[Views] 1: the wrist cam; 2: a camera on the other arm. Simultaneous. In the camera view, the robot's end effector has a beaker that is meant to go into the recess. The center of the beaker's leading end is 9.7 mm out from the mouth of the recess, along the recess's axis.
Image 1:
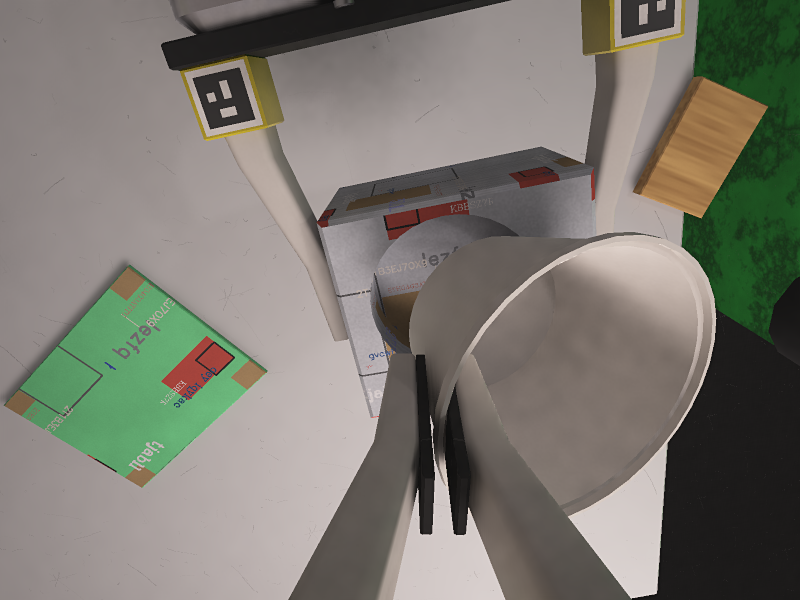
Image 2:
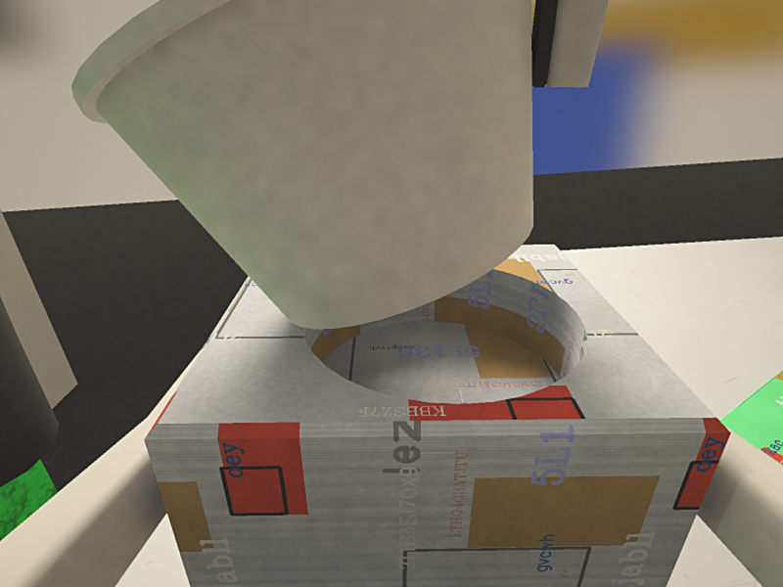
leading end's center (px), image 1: (486, 317)
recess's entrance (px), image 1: (456, 299)
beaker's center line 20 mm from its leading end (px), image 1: (533, 354)
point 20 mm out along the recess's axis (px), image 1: (465, 333)
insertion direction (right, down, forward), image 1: [0.01, -0.40, 0.92]
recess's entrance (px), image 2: (441, 314)
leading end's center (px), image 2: (404, 258)
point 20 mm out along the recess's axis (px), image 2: (446, 202)
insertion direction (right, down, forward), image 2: [0.00, 0.90, 0.44]
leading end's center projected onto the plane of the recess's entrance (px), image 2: (403, 308)
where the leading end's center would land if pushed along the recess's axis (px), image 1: (480, 302)
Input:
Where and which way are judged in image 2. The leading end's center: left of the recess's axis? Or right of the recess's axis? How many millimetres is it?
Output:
7 mm left
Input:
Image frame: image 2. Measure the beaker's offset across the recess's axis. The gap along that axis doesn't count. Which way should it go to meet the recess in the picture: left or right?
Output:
Right
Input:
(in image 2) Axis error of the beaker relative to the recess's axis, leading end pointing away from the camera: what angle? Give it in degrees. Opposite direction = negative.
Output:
-3
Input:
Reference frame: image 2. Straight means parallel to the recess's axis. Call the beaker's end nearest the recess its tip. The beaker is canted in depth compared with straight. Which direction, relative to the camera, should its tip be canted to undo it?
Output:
Away from the camera
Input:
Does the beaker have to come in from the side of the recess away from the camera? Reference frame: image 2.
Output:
Yes
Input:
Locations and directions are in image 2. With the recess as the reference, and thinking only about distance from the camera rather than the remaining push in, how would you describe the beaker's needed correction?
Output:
Closer to the camera
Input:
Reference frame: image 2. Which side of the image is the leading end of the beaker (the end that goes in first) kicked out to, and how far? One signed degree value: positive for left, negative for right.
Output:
-22°
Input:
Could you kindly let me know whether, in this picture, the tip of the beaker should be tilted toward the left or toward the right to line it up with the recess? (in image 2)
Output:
The tip should be tilted toward the left.
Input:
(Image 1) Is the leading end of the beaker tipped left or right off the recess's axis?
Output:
left
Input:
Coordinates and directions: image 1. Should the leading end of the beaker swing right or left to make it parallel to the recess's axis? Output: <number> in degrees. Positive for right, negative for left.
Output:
20
